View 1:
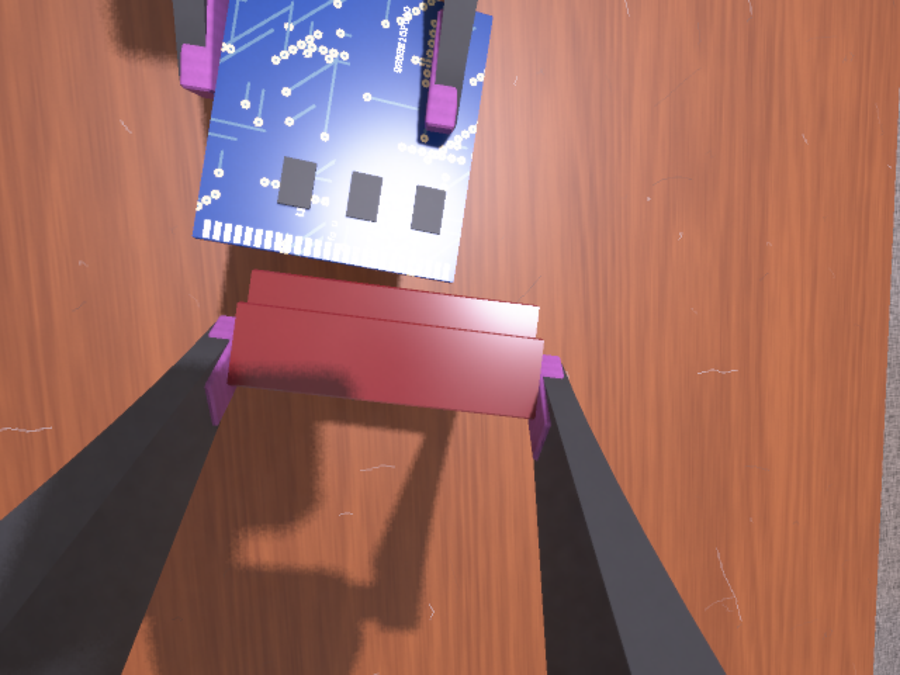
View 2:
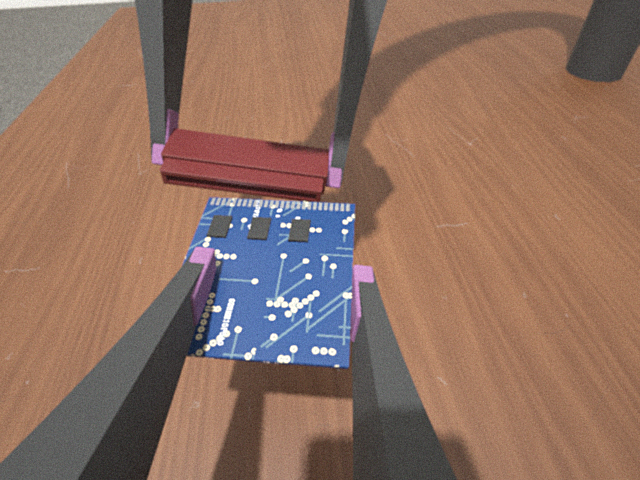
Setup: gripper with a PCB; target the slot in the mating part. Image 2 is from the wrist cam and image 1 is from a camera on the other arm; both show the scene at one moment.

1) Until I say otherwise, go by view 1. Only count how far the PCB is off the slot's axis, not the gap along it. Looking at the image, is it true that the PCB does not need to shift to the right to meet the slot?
No
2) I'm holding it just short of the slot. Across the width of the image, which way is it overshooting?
To the left.
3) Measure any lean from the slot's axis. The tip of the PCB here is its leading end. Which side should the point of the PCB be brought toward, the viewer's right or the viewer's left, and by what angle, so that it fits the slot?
The viewer's right, 1.5°
